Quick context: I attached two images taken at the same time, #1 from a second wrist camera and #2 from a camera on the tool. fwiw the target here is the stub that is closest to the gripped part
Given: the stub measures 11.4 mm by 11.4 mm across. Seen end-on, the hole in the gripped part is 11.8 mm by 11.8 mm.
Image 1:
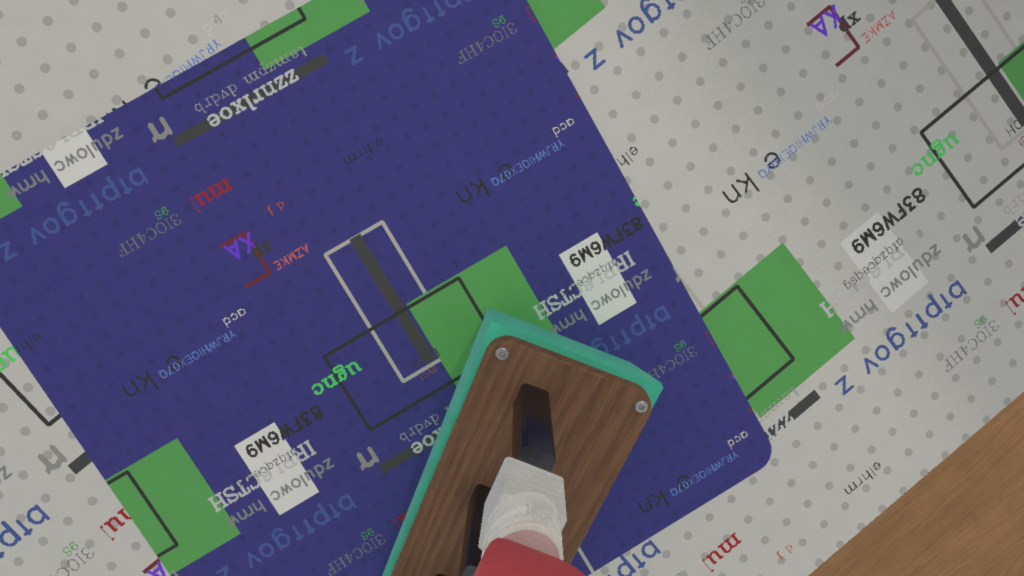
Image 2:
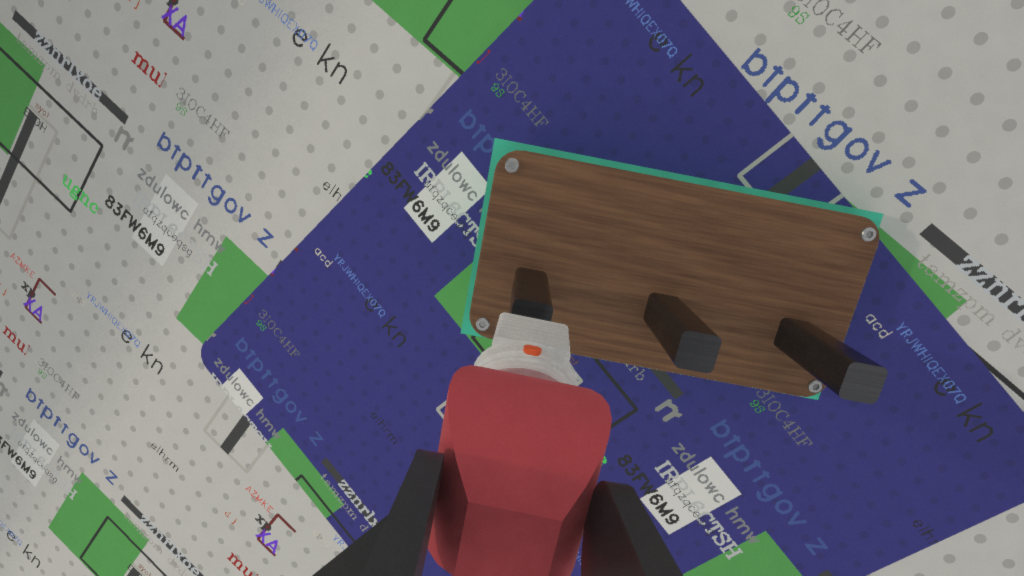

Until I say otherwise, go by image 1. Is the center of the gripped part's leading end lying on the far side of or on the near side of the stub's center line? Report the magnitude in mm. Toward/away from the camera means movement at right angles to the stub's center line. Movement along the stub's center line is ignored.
Near side, 1.4 mm

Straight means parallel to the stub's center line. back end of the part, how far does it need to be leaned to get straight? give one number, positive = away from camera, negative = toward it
+3°

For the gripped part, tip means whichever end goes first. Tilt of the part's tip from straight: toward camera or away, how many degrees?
Away, 3°

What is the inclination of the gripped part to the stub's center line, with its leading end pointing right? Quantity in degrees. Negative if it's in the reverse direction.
1

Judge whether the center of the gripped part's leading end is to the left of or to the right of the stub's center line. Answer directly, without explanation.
Left

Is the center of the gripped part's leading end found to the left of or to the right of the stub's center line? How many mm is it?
Left, 3.1 mm
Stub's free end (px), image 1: (533, 466)
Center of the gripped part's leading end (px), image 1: (523, 491)
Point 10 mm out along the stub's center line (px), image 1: (534, 486)
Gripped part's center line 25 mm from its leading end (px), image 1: (521, 554)
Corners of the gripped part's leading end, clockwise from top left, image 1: (506, 454), (564, 477), (540, 527), (483, 506)
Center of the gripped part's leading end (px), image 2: (528, 349)
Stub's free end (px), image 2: (530, 320)
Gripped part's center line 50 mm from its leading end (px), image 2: (516, 463)
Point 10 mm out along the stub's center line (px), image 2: (530, 332)
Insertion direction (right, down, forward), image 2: [0.02, -0.24, 0.97]
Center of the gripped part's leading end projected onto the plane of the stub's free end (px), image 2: (527, 332)
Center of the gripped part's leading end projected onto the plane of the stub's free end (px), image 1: (523, 462)

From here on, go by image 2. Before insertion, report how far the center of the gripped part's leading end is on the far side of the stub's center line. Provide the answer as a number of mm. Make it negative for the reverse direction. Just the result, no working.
3.3

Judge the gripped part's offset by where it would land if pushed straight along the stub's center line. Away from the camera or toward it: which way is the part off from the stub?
away
